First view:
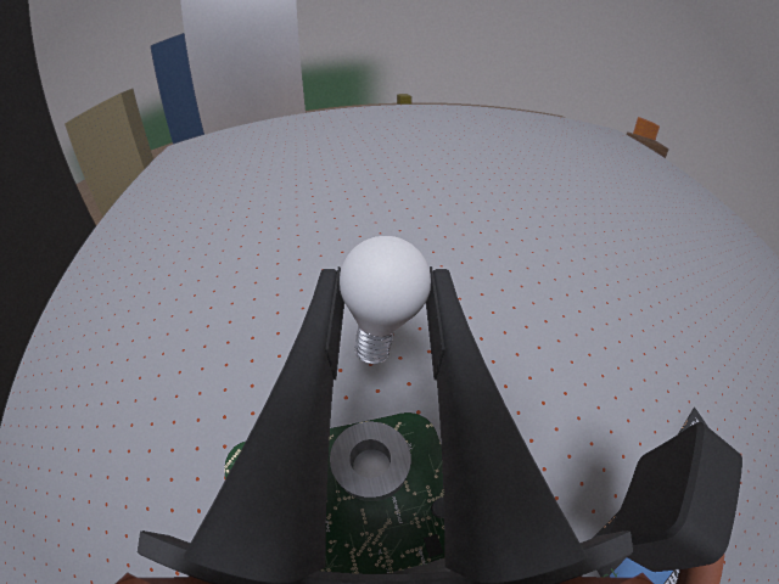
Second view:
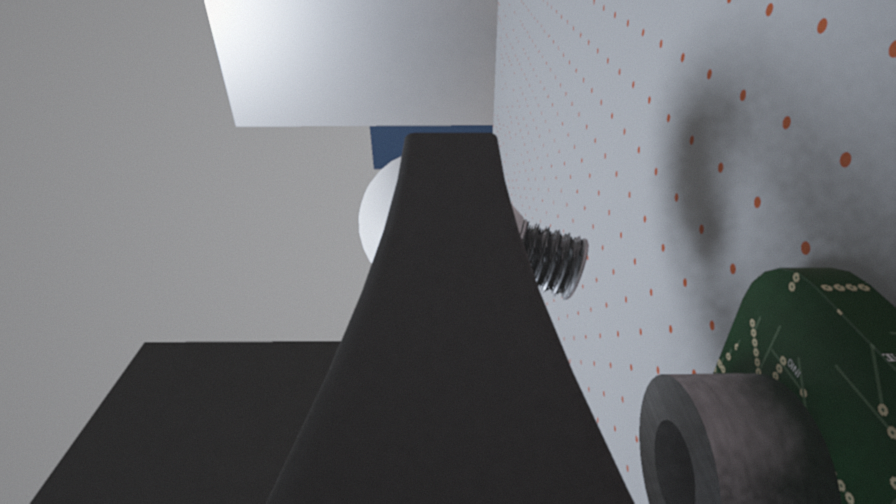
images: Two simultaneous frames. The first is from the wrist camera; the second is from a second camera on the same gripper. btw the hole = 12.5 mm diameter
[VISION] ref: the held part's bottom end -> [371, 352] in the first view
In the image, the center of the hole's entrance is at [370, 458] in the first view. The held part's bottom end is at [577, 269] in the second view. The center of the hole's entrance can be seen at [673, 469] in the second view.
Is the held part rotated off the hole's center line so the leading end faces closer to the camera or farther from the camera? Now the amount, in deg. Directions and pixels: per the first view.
closer, 15°
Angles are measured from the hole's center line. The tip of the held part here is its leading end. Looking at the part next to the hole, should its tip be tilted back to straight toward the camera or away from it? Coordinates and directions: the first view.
Its tip should be tilted back away from the camera.
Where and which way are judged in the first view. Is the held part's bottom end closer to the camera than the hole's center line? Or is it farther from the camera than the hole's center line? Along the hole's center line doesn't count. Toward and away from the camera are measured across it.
farther
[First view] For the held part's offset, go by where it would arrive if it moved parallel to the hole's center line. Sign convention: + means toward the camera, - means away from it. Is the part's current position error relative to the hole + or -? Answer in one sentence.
The error is -.
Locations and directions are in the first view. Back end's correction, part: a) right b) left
b
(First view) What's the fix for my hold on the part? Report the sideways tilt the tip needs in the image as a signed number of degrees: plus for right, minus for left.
11°
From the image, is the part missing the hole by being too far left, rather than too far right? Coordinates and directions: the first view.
No
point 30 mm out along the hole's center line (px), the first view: [364, 425]
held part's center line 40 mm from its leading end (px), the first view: [393, 240]
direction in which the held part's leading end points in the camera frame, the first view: [-0.17, 0.84, 0.51]
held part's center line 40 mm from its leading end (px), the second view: [367, 201]
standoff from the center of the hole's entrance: 6.7 mm
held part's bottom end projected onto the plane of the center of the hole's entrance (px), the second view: [615, 269]
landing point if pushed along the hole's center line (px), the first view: [372, 363]
